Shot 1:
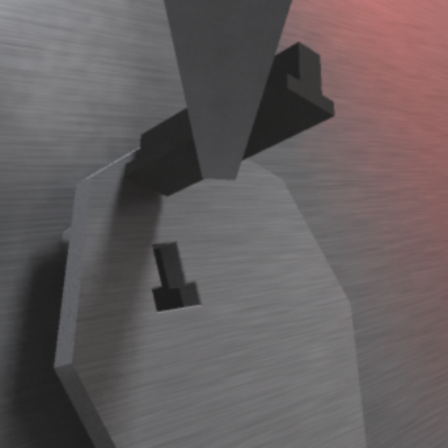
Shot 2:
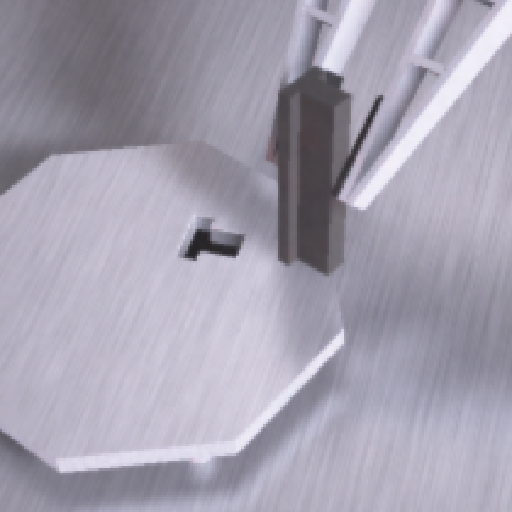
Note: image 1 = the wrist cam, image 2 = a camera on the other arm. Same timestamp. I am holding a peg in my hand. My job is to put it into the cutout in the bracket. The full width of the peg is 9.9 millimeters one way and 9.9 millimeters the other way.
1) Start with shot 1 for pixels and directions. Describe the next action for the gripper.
Tilt the peg's rear end 5° away from the camera, pivoting on its tip. Roll it 24° counterclockwise, as seen from its rear end. Move the peg 20 mm down in the image and 5 mm towards the camera. Then slide it straight in.
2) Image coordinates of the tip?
x=148, y=162
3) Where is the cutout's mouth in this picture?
x=172, y=274
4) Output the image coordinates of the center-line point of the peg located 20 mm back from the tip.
x=224, y=121
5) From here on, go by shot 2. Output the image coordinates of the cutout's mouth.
x=213, y=240
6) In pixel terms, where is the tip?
x=314, y=257
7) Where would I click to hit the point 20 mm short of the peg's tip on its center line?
x=317, y=175
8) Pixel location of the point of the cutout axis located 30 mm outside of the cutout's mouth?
x=203, y=124
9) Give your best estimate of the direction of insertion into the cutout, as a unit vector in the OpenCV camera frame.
[0.04, 0.61, 0.79]
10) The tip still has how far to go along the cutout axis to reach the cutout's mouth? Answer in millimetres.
1 mm
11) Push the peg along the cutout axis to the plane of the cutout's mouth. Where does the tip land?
x=314, y=260
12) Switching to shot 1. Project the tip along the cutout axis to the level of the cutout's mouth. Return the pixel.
x=145, y=164
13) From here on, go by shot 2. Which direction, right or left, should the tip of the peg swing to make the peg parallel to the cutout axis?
right
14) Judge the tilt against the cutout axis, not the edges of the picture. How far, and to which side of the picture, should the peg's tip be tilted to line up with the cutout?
2° to the right
